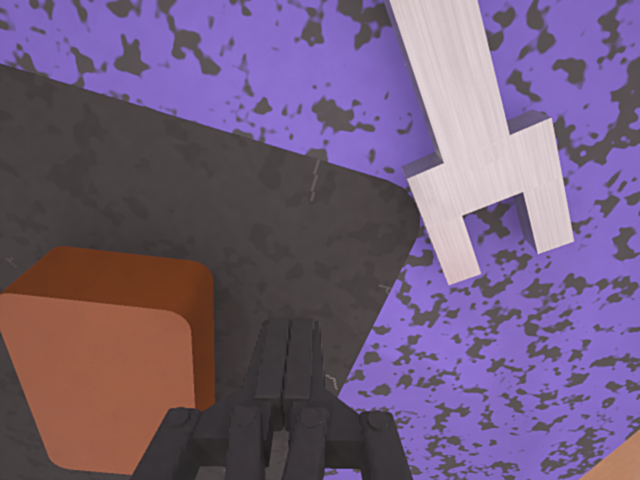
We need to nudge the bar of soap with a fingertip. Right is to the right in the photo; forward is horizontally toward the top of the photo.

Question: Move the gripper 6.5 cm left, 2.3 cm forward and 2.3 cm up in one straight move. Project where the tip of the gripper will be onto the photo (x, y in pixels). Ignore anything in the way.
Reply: (4, 328)

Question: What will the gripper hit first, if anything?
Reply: The bar of soap
